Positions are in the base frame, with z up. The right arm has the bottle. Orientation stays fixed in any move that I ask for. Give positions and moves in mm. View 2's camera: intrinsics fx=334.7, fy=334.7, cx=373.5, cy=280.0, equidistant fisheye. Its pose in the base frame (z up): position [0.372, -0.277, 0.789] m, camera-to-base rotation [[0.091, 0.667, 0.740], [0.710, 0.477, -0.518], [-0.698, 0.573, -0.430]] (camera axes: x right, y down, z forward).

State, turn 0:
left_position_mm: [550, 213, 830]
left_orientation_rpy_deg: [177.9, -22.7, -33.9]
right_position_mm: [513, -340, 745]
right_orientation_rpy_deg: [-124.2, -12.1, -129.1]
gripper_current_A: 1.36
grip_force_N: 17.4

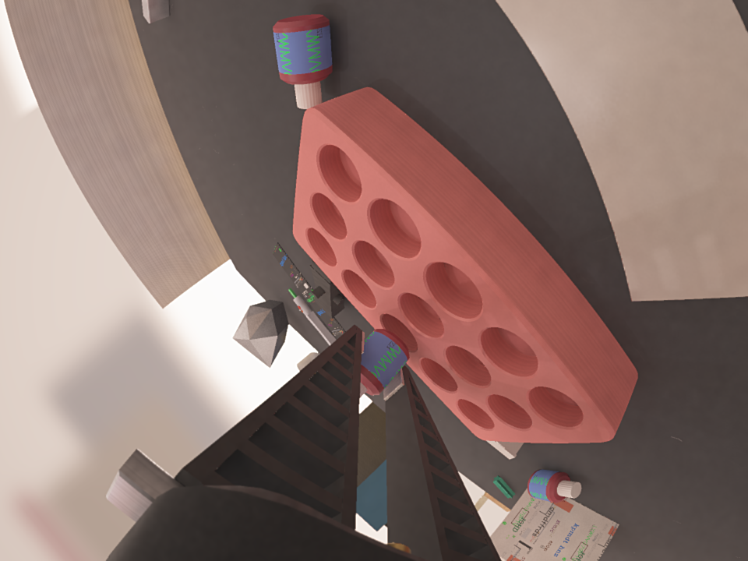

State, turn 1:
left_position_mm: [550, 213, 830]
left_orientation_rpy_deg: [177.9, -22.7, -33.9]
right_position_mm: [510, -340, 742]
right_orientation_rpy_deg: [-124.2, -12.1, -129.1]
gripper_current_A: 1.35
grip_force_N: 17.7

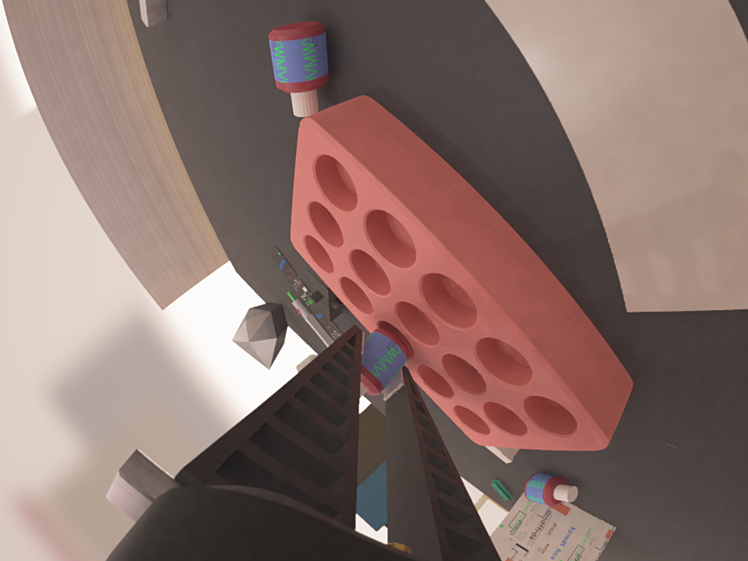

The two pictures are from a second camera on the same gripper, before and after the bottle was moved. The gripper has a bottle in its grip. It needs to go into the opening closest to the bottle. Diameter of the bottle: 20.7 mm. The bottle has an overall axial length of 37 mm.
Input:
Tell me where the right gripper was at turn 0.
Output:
[513, -340, 745]
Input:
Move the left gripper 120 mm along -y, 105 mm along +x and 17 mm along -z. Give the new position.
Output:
[655, 93, 813]
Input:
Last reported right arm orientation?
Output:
[-124.2, -12.1, -129.1]
